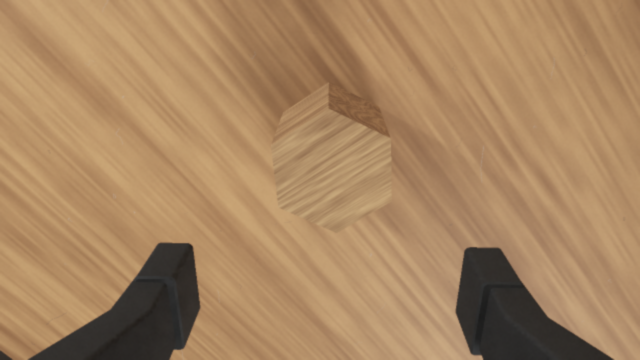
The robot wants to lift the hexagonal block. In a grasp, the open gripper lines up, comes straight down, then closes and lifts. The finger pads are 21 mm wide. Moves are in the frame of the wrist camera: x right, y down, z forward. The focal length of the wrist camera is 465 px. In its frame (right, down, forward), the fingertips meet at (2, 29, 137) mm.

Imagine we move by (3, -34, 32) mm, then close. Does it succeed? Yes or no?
Yes
